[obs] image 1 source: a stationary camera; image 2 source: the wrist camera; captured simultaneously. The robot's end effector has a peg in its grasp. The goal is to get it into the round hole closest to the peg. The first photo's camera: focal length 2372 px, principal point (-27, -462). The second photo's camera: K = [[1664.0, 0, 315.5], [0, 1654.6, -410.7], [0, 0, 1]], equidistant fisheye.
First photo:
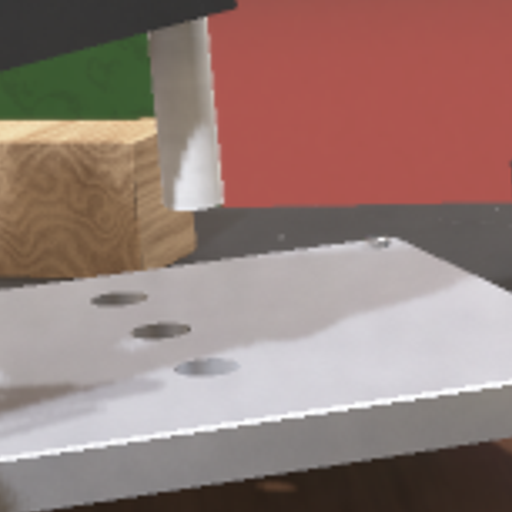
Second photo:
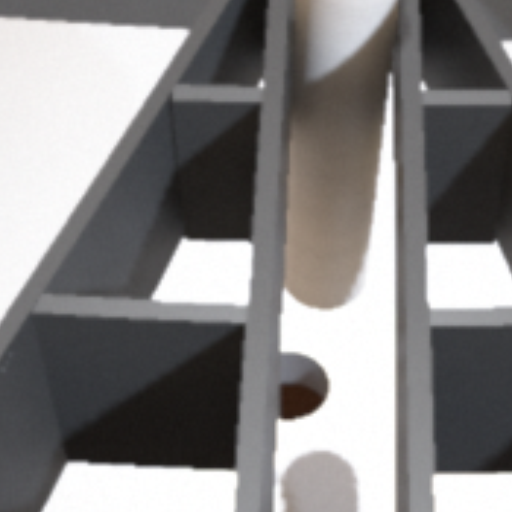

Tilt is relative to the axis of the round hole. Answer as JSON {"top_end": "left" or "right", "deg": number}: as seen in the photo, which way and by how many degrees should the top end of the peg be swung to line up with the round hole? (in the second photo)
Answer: {"top_end": "left", "deg": 2}
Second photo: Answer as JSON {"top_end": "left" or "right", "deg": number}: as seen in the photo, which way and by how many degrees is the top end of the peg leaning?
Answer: {"top_end": "right", "deg": 2}
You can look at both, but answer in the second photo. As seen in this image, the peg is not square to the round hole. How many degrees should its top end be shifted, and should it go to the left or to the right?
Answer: 2 degrees, to the left
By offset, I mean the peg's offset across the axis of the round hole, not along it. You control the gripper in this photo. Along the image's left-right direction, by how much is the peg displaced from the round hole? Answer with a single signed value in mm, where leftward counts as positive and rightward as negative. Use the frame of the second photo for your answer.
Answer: -3.9 mm
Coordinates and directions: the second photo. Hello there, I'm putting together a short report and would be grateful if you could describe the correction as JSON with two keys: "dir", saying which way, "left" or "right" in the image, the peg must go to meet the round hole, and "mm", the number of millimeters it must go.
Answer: {"dir": "left", "mm": 3.9}
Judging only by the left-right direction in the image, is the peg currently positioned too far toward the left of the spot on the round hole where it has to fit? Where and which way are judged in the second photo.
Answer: No
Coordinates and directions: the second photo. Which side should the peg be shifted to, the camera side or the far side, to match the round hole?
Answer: The far side, 1.2 mm.
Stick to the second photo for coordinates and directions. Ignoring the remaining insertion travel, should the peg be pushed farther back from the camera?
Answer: Yes.
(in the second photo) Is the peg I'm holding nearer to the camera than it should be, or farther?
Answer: It's nearer than it should be.
